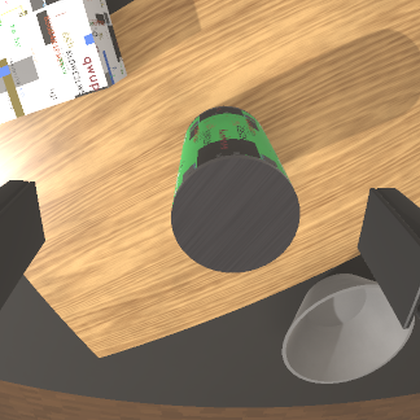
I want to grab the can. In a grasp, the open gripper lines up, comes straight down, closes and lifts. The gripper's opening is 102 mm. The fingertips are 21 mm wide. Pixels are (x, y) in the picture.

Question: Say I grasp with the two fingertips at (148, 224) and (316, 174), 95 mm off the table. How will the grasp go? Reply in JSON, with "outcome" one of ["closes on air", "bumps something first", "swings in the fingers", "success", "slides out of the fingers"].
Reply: {"outcome": "success"}
